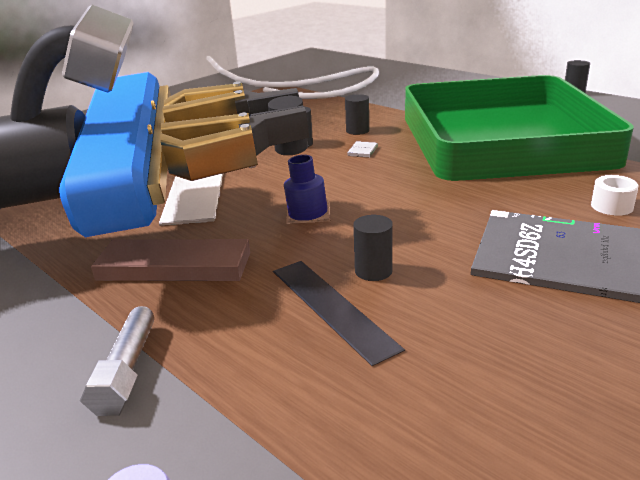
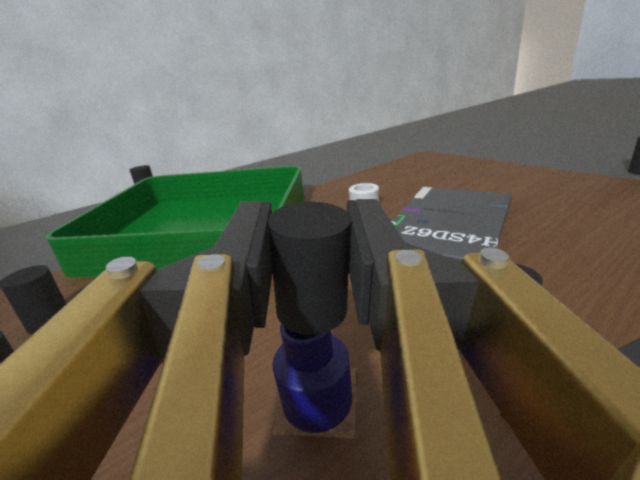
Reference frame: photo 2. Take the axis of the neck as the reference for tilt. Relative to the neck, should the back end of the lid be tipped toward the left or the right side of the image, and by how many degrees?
Toward the left side, 6 degrees
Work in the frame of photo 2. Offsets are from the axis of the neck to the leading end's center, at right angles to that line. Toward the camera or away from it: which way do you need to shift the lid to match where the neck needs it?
Away
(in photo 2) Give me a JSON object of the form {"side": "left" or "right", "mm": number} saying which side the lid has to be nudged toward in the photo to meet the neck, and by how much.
{"side": "left", "mm": 2.7}
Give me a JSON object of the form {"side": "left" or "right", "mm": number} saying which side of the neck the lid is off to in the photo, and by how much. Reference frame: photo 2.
{"side": "right", "mm": 2.7}
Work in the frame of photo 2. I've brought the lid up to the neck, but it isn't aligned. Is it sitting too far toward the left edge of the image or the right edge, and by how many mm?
The right edge, 2.7 mm
